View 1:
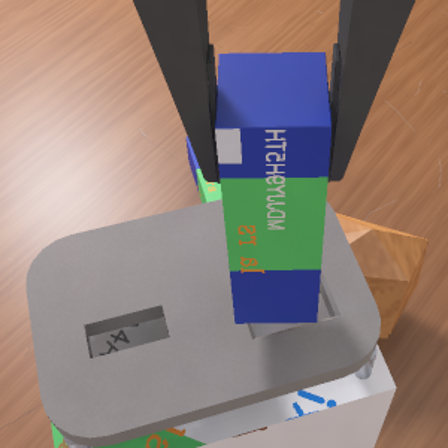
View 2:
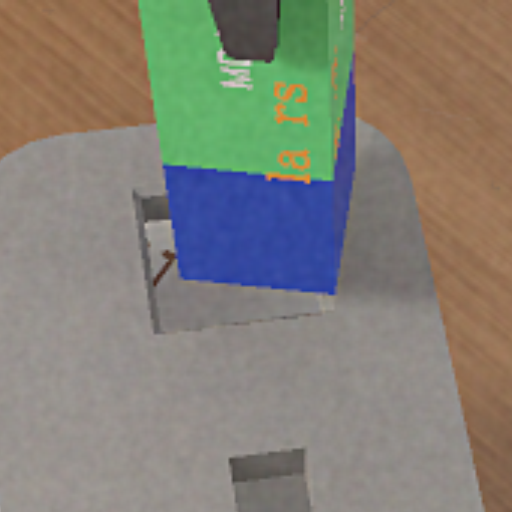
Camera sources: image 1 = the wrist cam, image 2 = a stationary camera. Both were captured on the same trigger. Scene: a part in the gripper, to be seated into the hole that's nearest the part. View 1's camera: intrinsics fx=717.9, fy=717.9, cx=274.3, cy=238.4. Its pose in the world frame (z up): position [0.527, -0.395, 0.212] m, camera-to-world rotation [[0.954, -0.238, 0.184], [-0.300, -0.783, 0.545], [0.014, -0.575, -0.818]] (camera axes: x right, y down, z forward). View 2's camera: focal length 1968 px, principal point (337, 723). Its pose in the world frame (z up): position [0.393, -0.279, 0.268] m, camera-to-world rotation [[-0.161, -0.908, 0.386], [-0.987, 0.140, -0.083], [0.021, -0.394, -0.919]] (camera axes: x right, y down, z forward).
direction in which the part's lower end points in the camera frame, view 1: [0.01, 0.60, 0.80]
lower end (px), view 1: (275, 289)
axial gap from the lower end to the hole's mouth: 10 mm
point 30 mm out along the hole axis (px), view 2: (224, 103)
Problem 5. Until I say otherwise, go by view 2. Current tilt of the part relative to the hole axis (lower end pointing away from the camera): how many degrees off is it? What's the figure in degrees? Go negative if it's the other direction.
+1
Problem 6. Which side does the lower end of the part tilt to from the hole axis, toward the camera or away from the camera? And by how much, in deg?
away, 1°
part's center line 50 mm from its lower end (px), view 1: (273, 159)
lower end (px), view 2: (268, 223)
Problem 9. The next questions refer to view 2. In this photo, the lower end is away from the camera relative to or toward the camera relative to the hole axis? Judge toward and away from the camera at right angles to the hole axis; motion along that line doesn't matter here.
toward
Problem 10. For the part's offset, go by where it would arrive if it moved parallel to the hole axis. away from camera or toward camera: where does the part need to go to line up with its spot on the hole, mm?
away from camera, 3 mm
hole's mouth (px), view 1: (283, 289)
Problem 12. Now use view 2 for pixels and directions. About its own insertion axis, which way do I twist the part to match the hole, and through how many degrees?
Counterclockwise, through 17 degrees.
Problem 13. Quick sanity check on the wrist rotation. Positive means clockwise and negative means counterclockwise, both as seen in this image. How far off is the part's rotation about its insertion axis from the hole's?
17°
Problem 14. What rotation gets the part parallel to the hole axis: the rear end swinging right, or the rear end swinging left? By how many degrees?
right, 2°
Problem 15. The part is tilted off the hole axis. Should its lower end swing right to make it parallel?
no
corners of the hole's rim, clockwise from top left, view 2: (140, 192), (300, 173), (325, 306), (160, 327)
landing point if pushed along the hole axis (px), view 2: (269, 267)
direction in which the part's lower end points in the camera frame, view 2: [0.01, 0.38, 0.93]
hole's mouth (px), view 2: (231, 249)
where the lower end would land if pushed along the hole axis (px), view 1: (274, 307)
